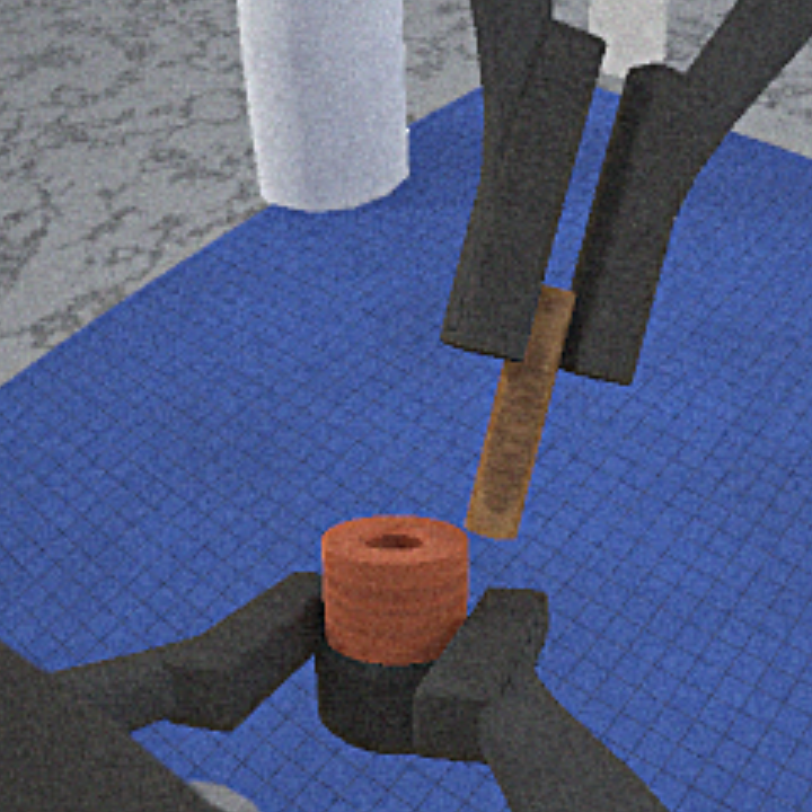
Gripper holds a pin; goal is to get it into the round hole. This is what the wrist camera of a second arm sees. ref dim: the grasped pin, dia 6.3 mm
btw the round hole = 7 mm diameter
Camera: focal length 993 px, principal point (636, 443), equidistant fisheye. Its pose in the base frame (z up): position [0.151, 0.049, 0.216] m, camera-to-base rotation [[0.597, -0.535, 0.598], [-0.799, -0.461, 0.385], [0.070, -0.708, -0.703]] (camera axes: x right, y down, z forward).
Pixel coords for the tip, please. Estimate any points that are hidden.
(490, 531)

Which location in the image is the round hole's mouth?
(394, 538)

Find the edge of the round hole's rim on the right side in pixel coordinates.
(424, 538)

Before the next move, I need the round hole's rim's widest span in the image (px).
60

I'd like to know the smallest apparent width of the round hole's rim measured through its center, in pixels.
20

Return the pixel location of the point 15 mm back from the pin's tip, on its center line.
(520, 407)

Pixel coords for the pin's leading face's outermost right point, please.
(516, 537)

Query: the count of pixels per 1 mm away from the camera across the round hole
2.8

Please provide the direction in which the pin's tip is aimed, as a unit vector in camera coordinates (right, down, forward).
[-0.25, 0.96, 0.11]

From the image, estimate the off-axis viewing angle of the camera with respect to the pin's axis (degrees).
77

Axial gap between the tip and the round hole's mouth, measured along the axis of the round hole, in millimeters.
0.8 mm

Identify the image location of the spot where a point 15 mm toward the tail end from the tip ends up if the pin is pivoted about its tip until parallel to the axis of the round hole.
(493, 405)

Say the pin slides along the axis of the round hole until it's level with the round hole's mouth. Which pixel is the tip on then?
(490, 538)

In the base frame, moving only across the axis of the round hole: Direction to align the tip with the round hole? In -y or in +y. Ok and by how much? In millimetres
7.8 mm +y

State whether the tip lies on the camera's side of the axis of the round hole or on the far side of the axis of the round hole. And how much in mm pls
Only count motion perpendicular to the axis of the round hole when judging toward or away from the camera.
0.4 mm to the far side

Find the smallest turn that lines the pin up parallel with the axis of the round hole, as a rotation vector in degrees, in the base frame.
[-4, -11, 6]

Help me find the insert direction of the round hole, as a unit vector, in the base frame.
[-0.42, -0.31, -0.85]

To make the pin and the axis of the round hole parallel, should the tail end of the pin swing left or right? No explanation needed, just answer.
Left

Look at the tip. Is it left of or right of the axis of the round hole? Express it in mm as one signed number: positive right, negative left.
11.2

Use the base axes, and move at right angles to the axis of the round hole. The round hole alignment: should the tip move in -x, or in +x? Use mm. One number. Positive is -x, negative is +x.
7.9
